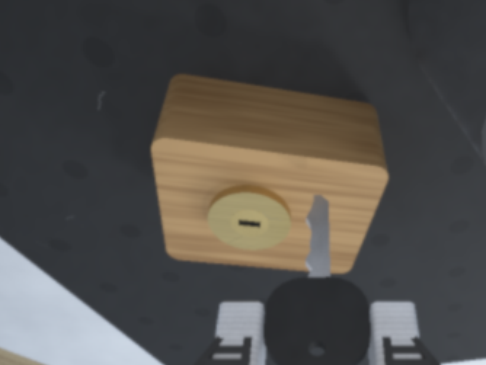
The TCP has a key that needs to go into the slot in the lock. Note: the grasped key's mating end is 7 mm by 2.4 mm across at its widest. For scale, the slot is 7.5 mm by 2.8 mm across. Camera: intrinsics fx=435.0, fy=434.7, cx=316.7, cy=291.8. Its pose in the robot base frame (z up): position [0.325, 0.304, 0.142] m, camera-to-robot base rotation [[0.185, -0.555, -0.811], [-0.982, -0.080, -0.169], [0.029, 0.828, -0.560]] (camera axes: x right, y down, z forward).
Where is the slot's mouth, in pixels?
(249, 223)
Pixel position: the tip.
(317, 197)
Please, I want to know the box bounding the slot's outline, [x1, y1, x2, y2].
[238, 219, 260, 227]
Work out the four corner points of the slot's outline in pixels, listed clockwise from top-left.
(238, 219), (260, 221), (260, 227), (238, 225)
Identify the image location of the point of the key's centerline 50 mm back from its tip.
(317, 341)
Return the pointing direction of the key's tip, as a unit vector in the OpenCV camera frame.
[0.00, -0.83, 0.56]
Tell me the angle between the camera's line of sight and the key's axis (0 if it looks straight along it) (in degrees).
43.4°
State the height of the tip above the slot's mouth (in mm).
5.0 mm
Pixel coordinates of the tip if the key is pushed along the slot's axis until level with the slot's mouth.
(316, 186)
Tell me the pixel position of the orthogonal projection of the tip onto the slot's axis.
(248, 234)
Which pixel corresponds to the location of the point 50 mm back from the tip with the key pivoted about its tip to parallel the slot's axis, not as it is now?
(323, 341)
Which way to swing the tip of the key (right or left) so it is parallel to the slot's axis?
Left
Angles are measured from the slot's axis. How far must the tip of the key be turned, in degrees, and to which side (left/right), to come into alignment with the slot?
1.7 degrees, left
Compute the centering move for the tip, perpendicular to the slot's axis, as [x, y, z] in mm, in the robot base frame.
[-20.2, 19.8, 0.0]
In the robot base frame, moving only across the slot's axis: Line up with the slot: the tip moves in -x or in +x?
-x
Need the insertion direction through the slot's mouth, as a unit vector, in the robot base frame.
[0.00, 0.00, -1.00]
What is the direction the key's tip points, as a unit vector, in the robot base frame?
[0.00, -0.03, -1.00]
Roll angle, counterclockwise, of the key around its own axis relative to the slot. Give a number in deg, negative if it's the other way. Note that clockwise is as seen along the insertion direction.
11.9
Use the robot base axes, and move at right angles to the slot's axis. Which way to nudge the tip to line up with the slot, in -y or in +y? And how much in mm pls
+y, 19.8 mm
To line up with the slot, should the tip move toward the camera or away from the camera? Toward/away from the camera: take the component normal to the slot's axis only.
Away
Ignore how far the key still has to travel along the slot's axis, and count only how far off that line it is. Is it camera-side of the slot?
Yes.
